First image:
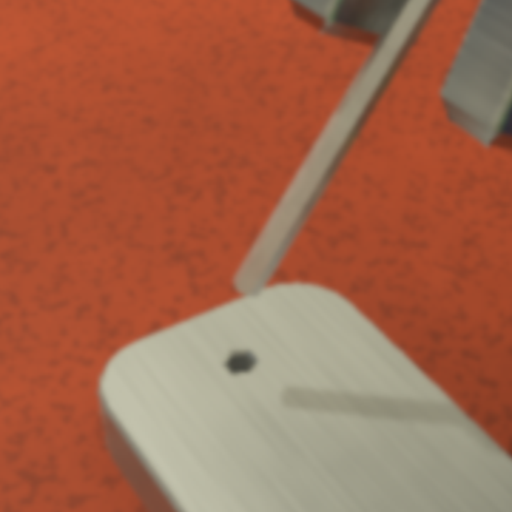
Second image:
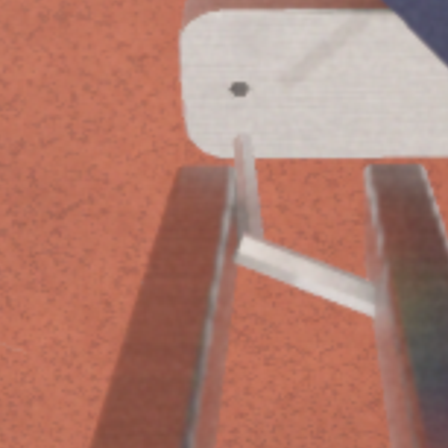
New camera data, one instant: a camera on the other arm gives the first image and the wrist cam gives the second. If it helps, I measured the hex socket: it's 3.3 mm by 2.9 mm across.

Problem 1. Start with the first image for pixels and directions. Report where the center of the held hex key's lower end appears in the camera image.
(244, 289)
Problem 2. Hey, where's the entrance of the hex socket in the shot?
(239, 361)
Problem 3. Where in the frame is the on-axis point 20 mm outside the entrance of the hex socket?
(234, 208)
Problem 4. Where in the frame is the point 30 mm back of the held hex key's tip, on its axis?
(403, 29)
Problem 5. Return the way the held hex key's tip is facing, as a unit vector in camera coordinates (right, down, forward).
[-0.46, 0.81, 0.36]
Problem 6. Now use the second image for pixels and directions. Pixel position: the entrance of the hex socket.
(239, 91)
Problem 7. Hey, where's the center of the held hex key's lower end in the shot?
(242, 142)
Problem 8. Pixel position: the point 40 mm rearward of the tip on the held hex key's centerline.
(251, 240)
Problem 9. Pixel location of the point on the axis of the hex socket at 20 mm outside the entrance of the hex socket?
(233, 198)
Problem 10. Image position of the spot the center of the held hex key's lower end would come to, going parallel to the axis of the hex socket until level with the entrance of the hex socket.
(245, 89)
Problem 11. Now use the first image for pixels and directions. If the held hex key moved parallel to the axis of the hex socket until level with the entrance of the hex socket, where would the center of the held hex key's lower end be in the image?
(247, 365)
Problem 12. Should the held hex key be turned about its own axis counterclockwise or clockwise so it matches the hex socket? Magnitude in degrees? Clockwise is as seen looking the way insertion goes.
Hard to tell from this view: somewhere between 2° counterclockwise and 35° counterclockwise. I'd look again from closer, or from another side.
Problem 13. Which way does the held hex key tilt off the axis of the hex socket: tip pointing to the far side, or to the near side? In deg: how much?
Near side, 14°
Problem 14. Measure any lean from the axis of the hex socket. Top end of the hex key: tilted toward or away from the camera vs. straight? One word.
away
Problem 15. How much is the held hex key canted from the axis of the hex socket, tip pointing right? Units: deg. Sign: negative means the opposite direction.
-31
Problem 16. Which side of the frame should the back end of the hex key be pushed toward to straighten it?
Left
